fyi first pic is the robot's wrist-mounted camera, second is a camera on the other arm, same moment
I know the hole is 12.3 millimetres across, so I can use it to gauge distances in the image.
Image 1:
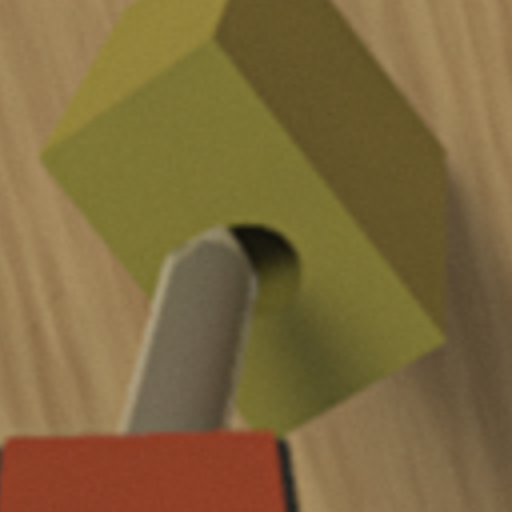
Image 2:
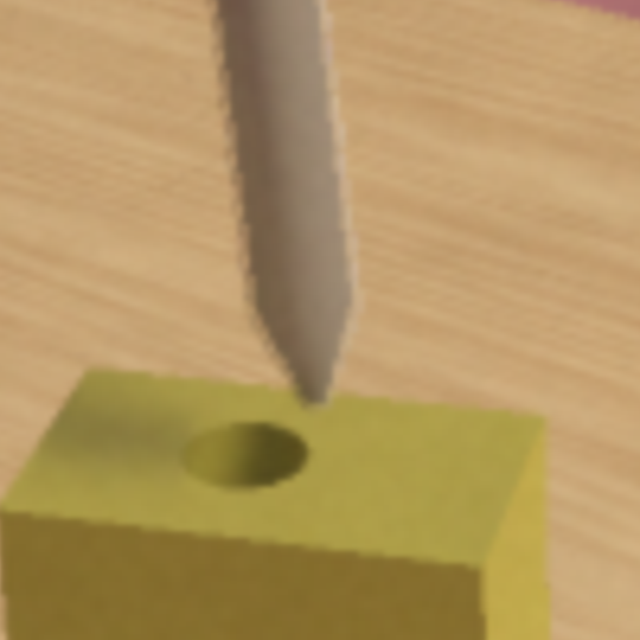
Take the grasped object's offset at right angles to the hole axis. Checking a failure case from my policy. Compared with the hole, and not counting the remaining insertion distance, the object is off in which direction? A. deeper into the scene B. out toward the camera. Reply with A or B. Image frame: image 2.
B
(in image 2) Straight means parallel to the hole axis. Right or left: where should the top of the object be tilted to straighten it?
right
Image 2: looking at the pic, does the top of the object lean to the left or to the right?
left
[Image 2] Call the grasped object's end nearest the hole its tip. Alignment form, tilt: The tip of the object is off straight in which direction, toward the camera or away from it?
The tip is off straight by 6° toward the camera.
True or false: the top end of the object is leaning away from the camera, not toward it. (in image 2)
True
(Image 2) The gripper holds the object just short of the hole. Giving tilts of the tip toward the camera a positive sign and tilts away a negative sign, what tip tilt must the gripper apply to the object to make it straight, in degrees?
-6°
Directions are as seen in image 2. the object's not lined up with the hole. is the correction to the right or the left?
to the left
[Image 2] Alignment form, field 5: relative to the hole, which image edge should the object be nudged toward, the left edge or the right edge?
Left edge
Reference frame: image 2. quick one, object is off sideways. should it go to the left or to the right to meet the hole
to the left
